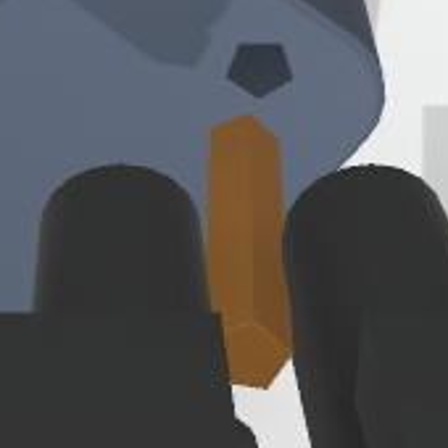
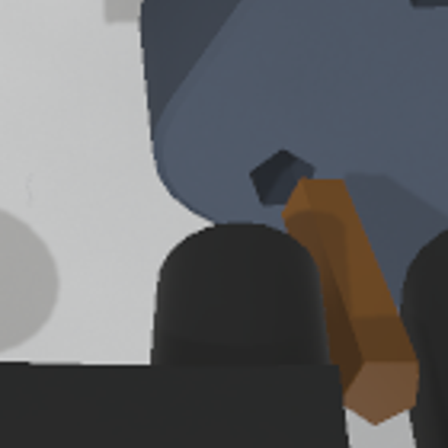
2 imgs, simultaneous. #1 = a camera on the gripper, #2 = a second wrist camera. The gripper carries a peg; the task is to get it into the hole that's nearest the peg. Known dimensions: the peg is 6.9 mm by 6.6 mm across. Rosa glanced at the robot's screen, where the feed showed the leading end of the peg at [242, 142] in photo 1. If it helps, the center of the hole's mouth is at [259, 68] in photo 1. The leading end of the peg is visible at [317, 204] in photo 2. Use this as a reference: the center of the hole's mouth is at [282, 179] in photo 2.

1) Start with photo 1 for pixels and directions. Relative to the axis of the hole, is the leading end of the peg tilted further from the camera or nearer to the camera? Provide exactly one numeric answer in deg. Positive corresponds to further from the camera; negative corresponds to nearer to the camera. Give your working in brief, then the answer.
If it were straight, the peg would be seen about 34° from end-on
It's seen about 34° from end-on
Its back end leans 34 - 34 = 0°
So: 0
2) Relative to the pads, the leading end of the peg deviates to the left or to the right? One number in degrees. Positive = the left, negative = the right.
-6
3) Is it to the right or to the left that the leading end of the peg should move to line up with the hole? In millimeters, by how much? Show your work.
Leading end at [242, 142], hole at [259, 68]
Gap along the axis ≈ 10.3 mm
Pushed straight in, it lands at [241, 89]
Its miss has a component of 18.7 px to the left
Scale that way ≈ 9.27 px/mm
Offset = 18.7 / 9.27 = 2.0 mm
So: right, 2.0 mm
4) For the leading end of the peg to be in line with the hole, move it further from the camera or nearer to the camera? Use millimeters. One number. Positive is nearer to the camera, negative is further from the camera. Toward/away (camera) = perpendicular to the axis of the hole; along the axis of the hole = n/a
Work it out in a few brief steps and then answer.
Photo 1: leading end at [242, 142], hole at [259, 68]
Photo 2: leading end at [317, 204], hole at [282, 179]
Let g be the gap along the axis, d the offset away from photo 1's camera, and s the offset to the right in photo 1
s ≈ -2.0 mm
In photo 1 it looks 7.3 mm out along the axis: 0.5 g + 0.87 d + 0.01 s = 7.3
In photo 2 it looks 3.4 mm out along the axis: 0.5 g - 0.84 d - 0.18 s = 3.4
Solving: g = 10.3 mm, d = 2.5 mm
So: 2.5
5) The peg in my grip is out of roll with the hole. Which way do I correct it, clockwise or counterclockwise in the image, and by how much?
Clockwise, by 28°.
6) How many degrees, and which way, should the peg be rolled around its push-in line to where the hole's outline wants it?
28° clockwise.
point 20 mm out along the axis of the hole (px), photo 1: [264, 178]
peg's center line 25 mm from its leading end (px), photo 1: [245, 317]
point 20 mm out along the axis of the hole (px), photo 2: [315, 283]
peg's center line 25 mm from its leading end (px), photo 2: [372, 358]
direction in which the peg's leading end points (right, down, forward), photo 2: [-0.11, -0.34, 0.94]
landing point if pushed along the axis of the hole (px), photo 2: [300, 156]
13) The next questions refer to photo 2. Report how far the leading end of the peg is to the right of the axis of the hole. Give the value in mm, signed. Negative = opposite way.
2.6
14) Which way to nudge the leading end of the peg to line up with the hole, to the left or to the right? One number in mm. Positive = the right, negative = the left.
-2.6
